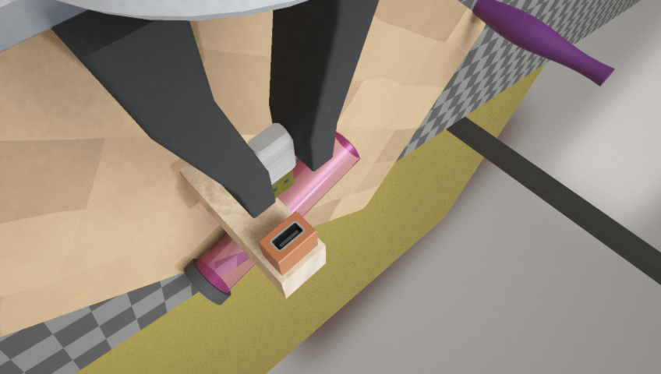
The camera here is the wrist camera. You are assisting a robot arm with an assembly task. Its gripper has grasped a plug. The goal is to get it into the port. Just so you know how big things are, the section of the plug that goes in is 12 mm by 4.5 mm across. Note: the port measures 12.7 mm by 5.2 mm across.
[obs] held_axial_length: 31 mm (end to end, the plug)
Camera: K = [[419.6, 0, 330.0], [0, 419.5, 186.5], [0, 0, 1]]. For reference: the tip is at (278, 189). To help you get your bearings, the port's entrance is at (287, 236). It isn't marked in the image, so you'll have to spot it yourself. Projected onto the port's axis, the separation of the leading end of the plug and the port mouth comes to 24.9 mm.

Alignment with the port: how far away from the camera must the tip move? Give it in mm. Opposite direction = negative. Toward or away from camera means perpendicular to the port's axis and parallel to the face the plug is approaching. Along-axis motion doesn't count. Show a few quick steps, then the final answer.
Tip at (278, 189), port at (287, 236)
Gap along the axis ≈ 24.9 mm
Pushed straight in, it lands at (284, 220)
Its miss has a component of 16.2 px farther from the camera
Scale that way ≈ 2.21 px/mm
Offset = 16.2 / 2.21 = 7.3 mm
Answer: -7.3
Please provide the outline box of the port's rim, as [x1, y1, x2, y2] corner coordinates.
[271, 222, 303, 250]
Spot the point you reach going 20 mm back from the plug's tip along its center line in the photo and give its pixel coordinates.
(271, 158)
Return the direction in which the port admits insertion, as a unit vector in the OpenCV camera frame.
[0.00, 0.51, 0.86]
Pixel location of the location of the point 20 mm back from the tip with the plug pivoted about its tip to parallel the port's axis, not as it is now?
(271, 158)
